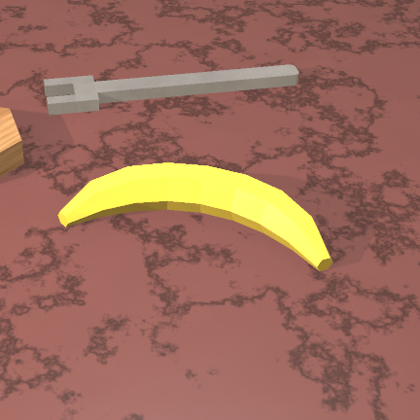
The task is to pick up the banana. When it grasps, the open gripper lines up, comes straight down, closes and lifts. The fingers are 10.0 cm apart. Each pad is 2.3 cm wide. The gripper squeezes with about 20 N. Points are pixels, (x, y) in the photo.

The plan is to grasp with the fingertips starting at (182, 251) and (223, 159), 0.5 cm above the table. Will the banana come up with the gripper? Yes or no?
Yes
